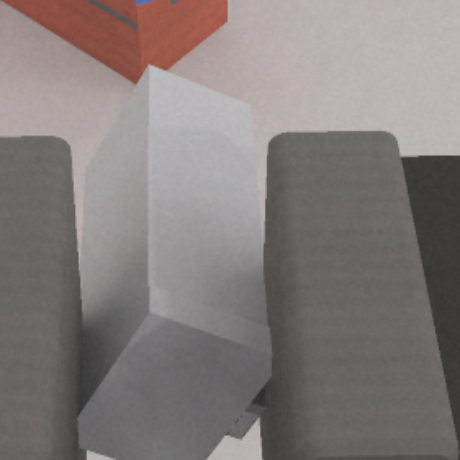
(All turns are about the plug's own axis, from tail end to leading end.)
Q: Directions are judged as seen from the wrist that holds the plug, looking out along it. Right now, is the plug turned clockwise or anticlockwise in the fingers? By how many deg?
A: Clockwise, 27°
